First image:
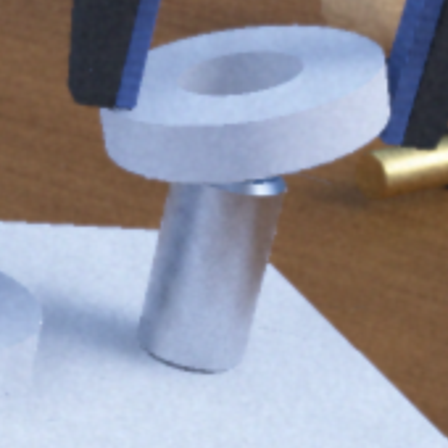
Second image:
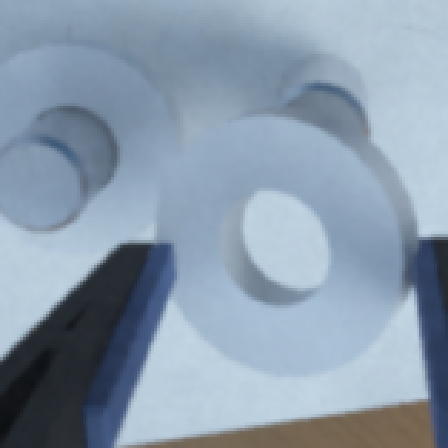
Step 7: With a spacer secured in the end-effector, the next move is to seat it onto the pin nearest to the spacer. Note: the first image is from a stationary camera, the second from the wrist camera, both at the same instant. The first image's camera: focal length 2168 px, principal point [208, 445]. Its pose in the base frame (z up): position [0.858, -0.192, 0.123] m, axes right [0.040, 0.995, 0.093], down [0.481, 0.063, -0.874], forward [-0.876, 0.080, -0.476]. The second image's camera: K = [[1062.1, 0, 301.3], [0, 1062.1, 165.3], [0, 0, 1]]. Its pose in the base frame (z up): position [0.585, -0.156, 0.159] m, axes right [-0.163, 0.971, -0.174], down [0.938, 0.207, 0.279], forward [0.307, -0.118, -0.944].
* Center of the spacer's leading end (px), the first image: [247, 129]
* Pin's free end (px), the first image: [232, 165]
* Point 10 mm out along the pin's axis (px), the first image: [251, 83]
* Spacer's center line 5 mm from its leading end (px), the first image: [242, 86]
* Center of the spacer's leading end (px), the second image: [294, 234]
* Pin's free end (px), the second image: [317, 135]
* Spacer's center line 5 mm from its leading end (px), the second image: [278, 245]
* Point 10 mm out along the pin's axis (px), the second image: [315, 155]
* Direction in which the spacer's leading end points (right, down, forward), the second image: [0.38, -0.21, 0.90]
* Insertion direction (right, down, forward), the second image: [0.04, -0.26, 0.97]
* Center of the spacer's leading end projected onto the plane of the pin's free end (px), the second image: [298, 214]
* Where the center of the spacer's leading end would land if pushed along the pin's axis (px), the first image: [232, 195]
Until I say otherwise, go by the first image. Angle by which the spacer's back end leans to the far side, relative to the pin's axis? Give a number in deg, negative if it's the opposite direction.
-4.7
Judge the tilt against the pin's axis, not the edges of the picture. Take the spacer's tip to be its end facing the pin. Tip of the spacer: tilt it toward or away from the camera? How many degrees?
Toward, 4.7°
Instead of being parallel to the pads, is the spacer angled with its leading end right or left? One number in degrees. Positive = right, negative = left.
19.8
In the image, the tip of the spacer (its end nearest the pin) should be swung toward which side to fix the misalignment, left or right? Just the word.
left
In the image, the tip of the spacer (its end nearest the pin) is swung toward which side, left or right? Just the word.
right
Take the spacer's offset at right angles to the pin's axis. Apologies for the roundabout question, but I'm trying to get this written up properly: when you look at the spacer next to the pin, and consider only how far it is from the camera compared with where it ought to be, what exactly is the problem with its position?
It's too close to the camera
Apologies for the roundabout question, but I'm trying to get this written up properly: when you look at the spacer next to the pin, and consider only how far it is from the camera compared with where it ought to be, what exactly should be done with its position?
Move it farther from the camera
